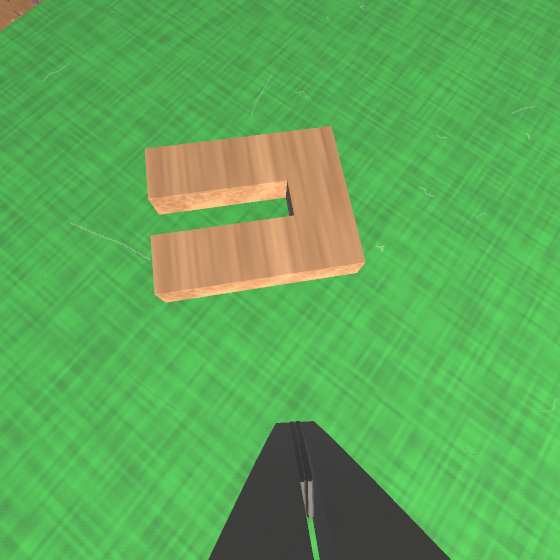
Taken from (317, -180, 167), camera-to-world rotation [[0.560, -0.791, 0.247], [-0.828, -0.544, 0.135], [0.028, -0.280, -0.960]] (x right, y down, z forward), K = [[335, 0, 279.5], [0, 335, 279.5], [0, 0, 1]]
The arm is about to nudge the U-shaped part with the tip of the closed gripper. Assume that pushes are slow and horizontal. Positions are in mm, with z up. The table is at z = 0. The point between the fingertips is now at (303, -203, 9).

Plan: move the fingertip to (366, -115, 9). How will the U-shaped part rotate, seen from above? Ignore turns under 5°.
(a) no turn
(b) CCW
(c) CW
c

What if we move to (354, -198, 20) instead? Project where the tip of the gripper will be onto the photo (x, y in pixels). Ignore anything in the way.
(349, 328)

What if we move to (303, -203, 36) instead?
(300, 447)

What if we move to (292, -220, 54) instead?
(334, 532)

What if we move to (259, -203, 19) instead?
(232, 546)

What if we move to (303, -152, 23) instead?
(195, 366)
